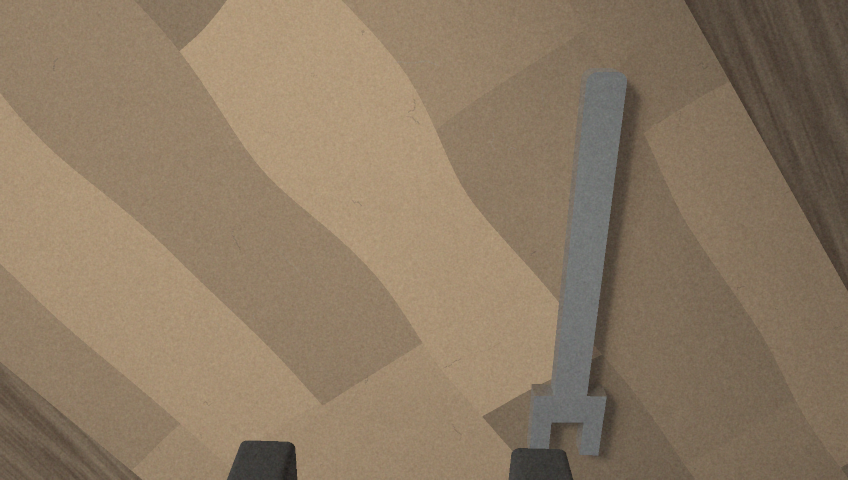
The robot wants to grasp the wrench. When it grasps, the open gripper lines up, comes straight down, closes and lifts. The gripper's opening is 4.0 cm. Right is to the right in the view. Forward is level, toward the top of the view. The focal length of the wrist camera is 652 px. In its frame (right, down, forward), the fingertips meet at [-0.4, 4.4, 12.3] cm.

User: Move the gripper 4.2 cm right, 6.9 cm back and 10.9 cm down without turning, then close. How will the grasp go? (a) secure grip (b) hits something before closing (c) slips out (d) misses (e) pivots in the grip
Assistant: d

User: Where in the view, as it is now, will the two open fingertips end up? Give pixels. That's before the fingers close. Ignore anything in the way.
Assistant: [474, 400] and [577, 403]

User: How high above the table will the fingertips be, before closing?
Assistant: 2.1 cm

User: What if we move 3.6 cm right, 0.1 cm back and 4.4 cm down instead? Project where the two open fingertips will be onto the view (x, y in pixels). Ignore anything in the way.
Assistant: [473, 344] and [632, 349]
